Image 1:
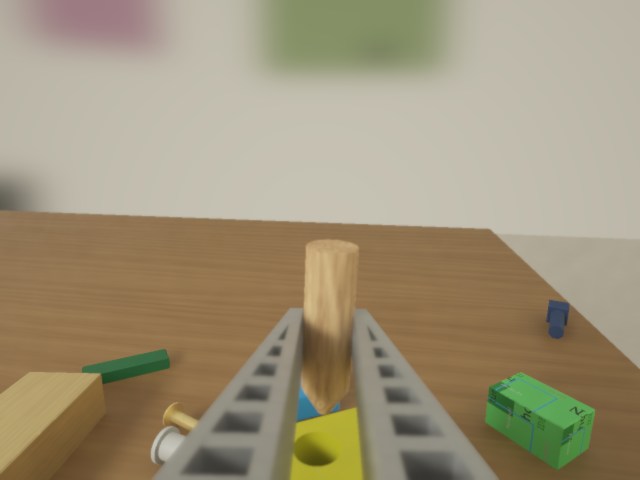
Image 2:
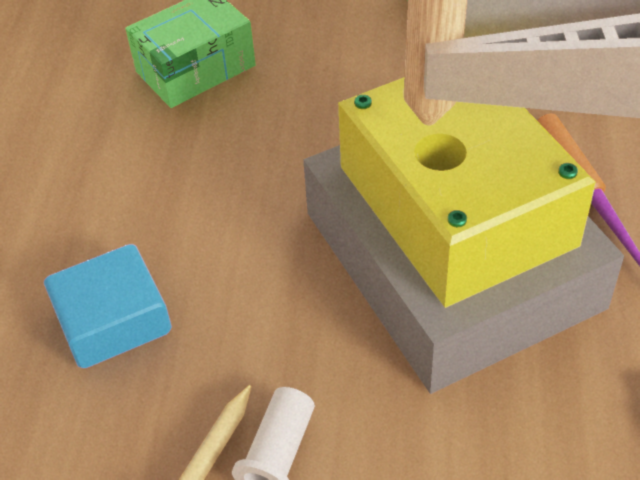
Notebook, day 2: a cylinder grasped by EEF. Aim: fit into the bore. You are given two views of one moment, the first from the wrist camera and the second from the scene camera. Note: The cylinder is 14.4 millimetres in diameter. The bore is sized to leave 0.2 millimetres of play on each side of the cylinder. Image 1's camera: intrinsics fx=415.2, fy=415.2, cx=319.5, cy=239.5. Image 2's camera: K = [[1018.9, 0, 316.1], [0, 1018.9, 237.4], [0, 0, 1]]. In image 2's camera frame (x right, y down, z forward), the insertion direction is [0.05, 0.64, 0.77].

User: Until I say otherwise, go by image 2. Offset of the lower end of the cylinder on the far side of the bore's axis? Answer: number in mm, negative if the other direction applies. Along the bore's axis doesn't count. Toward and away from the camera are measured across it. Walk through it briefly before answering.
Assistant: Image 2: tip at (428, 120), bore at (440, 151)
Image 1: tip at (323, 410), bore at (317, 448)
Let g be the gap along the axis, d the offset away from image 2's camera, and s the offset to the right in image 2
s ≈ -3.8 mm
In image 2 it looks 8.4 mm out along the axis: 0.7 g + 0.71 d + 0.01 s = 8.4
In image 1 it looks 2.1 mm across the axis (right is positive): 0.98 d - 0.2 s = 2.1
Solving: g = 10.7 mm, d = 1.4 mm
So: 1.4

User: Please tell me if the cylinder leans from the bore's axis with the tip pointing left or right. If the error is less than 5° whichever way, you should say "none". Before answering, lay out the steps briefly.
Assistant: Tip at (428, 120)
30 mm back along its center line: (435, 30)
If it were straight, that would be at (432, 33)
The difference has a component of 2.2 px right
At about 3.98 px/mm, that's 2.2 / 3.98 = 0.6 mm
Its upper end leans asin(0.6 / 30) = 1° that way, so its tip points left
So: none

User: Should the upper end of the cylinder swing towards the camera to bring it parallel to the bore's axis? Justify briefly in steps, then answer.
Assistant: Tip at (428, 120)
30 mm back along its center line: (435, 30)
If it were straight, that would be at (432, 33)
The difference has a component of 3.3 px away from the camera
At about 2.53 px/mm, that's 3.3 / 2.53 = 1.3 mm
Its upper end leans asin(1.3 / 30) = 2° that way, so its tip points towards the camera
So: Yes

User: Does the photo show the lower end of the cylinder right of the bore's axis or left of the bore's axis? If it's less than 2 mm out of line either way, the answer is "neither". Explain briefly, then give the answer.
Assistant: Tip at (428, 120), bore at (440, 151)
Gap along the axis ≈ 10.7 mm
Pushed straight in, it lands at (427, 147)
Its miss has a component of 13.7 px left
Scale that way ≈ 3.56 px/mm
Offset = 13.7 / 3.56 = 3.8 mm
So: Left
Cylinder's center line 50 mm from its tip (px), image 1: (332, 253)
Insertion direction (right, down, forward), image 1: [0.00, 0.97, 0.23]
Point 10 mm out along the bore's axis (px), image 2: (442, 126)
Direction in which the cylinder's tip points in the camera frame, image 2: [0.02, 0.67, 0.74]
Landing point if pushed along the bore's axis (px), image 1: (323, 440)

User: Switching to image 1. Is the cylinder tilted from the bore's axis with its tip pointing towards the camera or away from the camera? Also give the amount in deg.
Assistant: Away, 2°

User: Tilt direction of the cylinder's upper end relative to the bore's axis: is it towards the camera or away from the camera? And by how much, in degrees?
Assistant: Towards, 2°
